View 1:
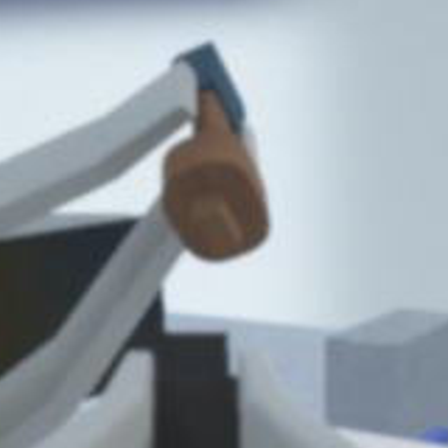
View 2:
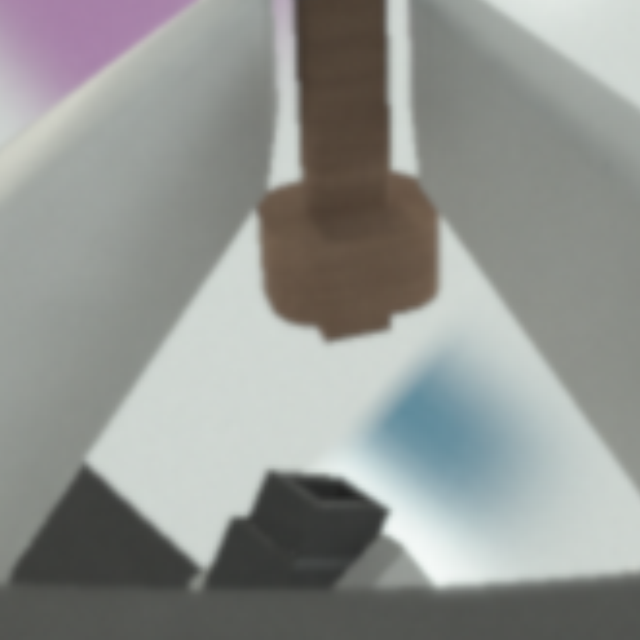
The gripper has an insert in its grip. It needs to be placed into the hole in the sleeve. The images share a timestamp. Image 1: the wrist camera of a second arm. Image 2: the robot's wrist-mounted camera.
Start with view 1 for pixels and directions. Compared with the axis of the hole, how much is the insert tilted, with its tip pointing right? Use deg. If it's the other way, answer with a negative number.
1
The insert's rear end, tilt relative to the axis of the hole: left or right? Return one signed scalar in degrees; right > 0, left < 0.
-1
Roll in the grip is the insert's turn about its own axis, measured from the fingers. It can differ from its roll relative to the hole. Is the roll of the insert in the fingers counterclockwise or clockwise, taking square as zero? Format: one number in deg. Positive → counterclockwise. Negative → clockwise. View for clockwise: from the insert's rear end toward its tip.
17
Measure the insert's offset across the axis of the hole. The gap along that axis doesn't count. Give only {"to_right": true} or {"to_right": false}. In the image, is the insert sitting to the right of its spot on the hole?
{"to_right": true}
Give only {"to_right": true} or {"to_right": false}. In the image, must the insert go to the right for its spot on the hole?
{"to_right": false}
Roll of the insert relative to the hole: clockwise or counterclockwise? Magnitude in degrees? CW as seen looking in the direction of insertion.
24° clockwise
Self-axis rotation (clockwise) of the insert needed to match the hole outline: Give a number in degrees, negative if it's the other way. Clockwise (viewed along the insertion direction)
-24
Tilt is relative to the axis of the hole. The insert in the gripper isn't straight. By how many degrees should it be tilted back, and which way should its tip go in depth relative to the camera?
32°, tip away from the camera
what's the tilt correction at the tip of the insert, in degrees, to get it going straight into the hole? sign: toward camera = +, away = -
-32°
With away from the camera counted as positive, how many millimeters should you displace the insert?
-4 mm
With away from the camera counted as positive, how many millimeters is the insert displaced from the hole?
4 mm
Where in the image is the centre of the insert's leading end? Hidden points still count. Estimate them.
[217, 232]
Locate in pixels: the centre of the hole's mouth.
[196, 344]
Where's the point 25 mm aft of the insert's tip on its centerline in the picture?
[213, 163]
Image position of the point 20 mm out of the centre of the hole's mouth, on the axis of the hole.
[194, 234]
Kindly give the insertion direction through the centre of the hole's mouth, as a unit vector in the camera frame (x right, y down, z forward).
[0.02, 0.97, -0.23]
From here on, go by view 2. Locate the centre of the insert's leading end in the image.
[352, 327]
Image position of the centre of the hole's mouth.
[330, 490]
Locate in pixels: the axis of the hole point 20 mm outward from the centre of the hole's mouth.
[385, 354]
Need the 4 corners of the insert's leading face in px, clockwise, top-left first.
[314, 323], [378, 311], [390, 330], [325, 343]
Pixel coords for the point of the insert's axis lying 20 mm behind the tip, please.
[347, 191]
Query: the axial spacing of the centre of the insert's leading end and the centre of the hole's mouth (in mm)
22
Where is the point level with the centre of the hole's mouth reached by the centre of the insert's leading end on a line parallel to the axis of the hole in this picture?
[292, 475]
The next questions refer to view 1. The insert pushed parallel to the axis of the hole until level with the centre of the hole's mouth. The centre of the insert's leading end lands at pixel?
[219, 350]
